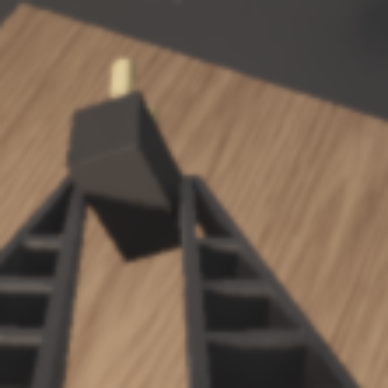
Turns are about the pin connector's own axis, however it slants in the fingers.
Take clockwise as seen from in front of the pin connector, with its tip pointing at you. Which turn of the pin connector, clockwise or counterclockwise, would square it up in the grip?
Counterclockwise

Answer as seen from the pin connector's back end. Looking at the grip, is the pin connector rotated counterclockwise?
Yes

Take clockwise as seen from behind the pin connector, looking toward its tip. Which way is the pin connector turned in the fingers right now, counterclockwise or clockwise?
Counterclockwise
